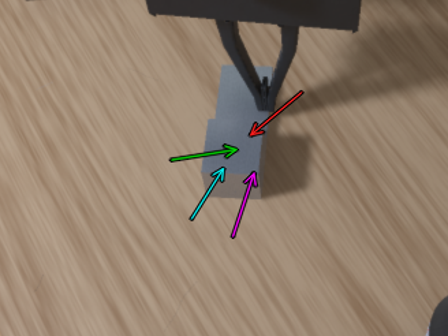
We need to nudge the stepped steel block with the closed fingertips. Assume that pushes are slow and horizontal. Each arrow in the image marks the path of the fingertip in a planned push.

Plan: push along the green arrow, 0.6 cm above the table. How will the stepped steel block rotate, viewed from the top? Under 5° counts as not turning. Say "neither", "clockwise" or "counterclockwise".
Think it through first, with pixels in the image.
The push goes from [171, 159] to [236, 149].
In the image, it goes mostly right.
The center of mass is at [237, 143]. Projected to the push's height, it's at [238, 149].
The push's line passes through the center of mass.
Pushing right, through the center of mass, slides it with almost no turn.
Answer: neither
